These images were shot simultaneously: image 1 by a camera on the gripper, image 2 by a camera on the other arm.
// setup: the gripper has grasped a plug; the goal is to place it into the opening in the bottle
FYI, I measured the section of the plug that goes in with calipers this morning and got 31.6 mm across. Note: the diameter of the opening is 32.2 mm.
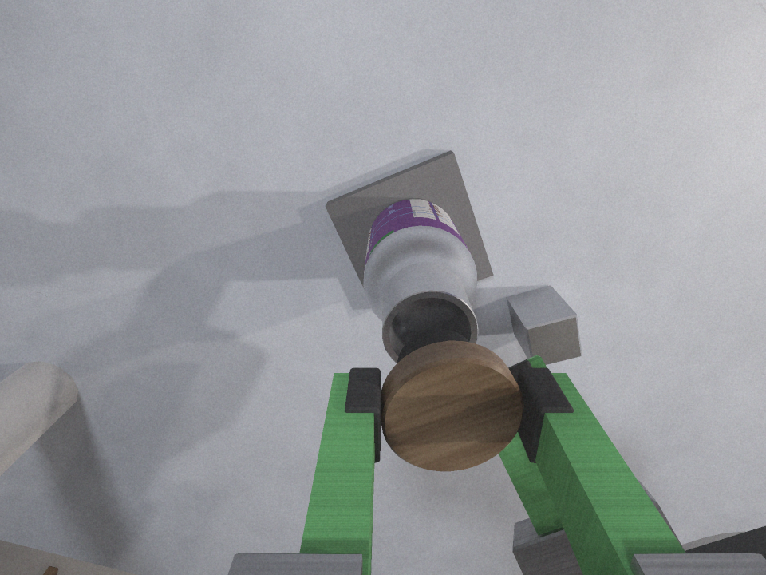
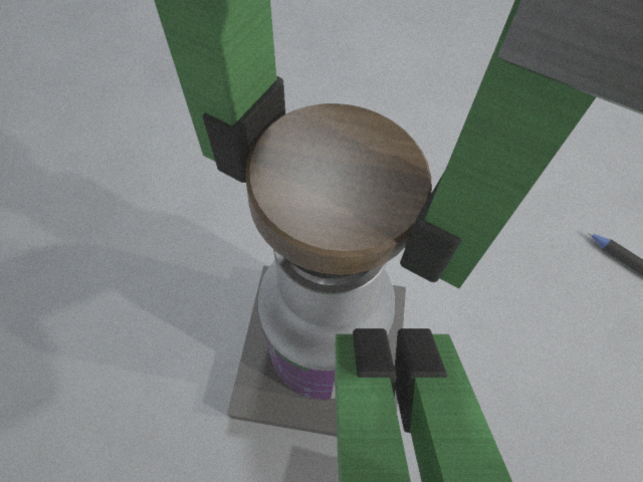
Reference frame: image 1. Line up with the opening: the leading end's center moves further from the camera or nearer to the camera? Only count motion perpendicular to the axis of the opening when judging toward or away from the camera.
nearer
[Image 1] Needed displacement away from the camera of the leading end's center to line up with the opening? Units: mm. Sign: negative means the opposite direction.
-5
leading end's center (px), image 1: (436, 363)
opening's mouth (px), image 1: (430, 334)
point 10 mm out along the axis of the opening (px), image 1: (432, 348)
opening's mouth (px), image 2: (331, 239)
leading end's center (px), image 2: (328, 232)
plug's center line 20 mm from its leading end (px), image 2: (335, 195)
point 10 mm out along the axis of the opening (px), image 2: (332, 223)
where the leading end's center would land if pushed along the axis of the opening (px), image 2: (327, 252)
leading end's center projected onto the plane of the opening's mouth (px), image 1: (432, 345)
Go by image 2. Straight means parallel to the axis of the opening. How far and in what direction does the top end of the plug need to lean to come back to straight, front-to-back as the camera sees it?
1.5° away from the camera
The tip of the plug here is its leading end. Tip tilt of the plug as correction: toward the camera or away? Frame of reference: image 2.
As correction, the tip should be tilted 1.5° toward the camera.
